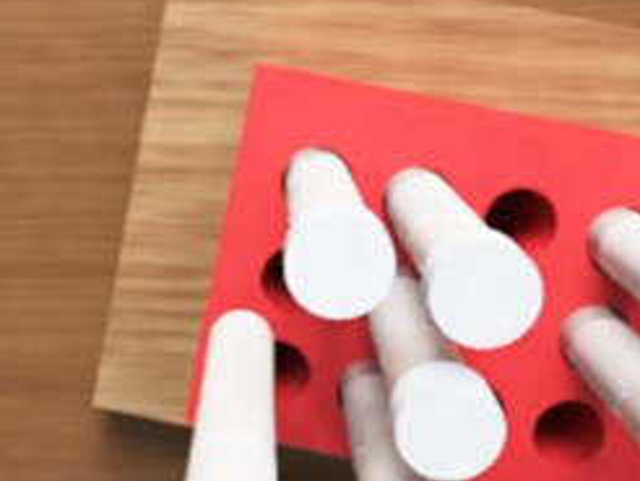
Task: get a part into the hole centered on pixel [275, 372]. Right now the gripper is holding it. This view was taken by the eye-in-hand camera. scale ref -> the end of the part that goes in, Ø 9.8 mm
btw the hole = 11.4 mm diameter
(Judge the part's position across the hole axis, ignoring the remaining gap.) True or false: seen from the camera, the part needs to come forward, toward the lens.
False
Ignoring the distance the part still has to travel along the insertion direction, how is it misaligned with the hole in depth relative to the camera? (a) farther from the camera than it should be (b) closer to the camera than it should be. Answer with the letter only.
b
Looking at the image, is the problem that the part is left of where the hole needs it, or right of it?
It's left of it.
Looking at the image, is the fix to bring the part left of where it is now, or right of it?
The fix is to bring it right.
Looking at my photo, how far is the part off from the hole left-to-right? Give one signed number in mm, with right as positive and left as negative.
-6 mm
